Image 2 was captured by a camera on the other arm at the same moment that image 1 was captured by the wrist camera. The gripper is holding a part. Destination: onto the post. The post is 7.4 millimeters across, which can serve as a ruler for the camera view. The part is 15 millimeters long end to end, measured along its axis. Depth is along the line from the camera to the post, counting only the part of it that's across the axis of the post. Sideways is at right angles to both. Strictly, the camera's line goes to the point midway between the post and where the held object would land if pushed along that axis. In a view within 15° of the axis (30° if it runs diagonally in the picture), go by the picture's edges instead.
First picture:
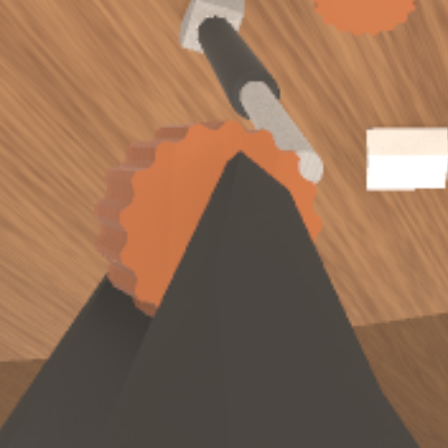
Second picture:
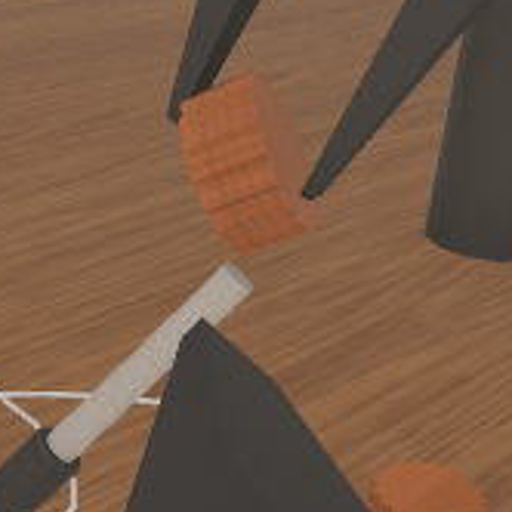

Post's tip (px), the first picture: (303, 170)
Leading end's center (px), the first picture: (190, 223)
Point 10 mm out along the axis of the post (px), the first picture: (316, 189)
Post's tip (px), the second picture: (239, 276)
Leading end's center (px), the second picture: (216, 177)
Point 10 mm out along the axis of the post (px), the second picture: (275, 241)
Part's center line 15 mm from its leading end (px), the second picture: (284, 150)
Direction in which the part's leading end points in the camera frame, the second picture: [-0.88, 0.31, 0.37]
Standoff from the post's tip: 7.6 mm
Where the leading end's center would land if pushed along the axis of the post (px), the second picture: (191, 203)
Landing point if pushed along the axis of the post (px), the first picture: (186, 206)
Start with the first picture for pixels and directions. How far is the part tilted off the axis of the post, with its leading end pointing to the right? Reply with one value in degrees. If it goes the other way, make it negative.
-21
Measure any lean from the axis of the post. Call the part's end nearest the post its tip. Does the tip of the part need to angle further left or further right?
Further right
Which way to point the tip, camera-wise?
Toward the camera.
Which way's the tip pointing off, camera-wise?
Away from the camera.
